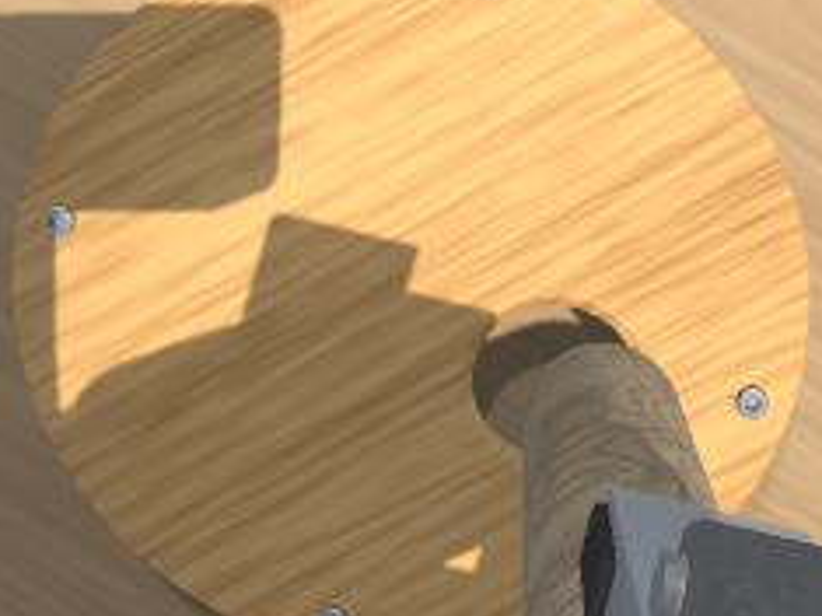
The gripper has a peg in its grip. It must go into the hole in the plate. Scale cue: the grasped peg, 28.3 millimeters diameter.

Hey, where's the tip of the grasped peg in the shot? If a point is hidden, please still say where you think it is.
(602, 422)

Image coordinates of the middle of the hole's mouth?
(554, 385)

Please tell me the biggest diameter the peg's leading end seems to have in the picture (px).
162

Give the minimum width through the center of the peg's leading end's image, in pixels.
157

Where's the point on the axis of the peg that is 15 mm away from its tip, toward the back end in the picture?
(607, 452)

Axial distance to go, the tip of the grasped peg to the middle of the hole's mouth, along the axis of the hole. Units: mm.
3.3 mm

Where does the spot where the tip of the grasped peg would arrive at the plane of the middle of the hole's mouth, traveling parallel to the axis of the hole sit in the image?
(602, 413)

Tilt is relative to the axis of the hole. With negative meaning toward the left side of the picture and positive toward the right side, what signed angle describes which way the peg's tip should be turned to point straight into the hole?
+3°

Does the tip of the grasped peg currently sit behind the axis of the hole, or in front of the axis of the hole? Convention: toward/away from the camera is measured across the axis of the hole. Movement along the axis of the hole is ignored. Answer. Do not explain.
behind

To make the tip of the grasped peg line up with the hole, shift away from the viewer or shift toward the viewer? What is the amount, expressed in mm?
5.2 mm toward

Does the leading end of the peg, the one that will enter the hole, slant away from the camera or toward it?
away

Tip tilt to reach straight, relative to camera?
12° toward the camera.
